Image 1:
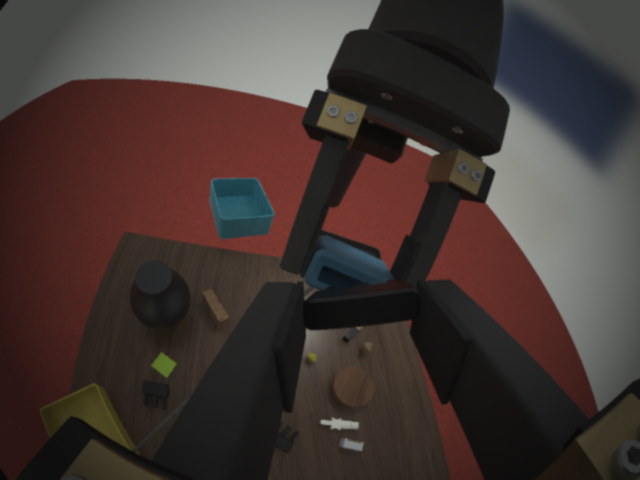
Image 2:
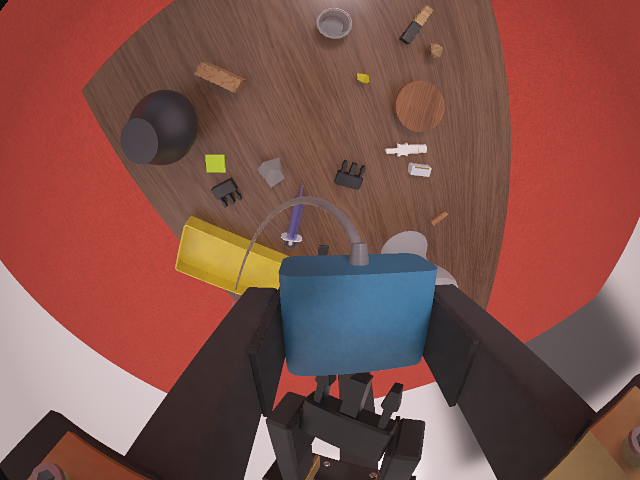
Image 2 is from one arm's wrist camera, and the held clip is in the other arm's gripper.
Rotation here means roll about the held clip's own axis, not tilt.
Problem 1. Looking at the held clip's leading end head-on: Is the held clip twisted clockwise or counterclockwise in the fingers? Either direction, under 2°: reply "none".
clockwise

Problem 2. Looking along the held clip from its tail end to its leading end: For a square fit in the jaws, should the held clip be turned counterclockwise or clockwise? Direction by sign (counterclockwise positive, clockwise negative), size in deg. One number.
-7

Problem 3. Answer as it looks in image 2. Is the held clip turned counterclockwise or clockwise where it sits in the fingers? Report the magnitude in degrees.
clockwise, 7°

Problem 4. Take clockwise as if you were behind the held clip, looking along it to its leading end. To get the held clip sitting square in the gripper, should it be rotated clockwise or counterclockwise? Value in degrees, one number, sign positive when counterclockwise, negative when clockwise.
-7
